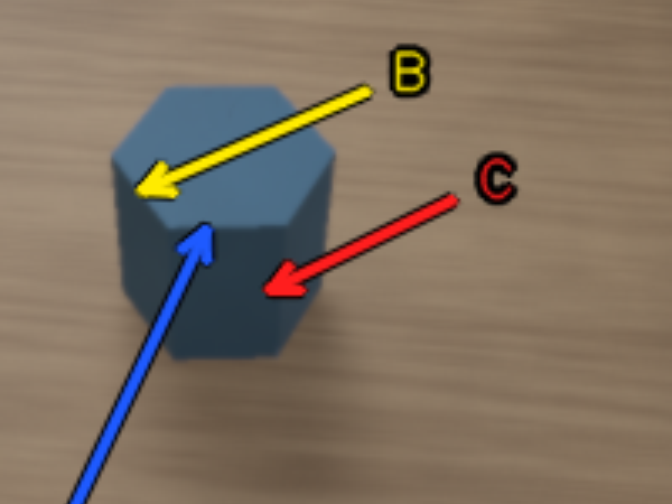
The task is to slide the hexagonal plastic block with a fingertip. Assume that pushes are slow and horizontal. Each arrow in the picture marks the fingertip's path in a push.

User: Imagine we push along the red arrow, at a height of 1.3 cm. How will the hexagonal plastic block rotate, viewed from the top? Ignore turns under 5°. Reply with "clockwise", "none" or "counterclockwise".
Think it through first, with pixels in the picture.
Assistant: The push goes from (451, 200) to (270, 289).
In the picture, it goes mostly left.
The center of mass is at (223, 225). Projected to the push's height, it's at (222, 244).
The push's line passes below the center of mass.
Pushing left, below the center of mass, turns it clockwise.
Answer: clockwise
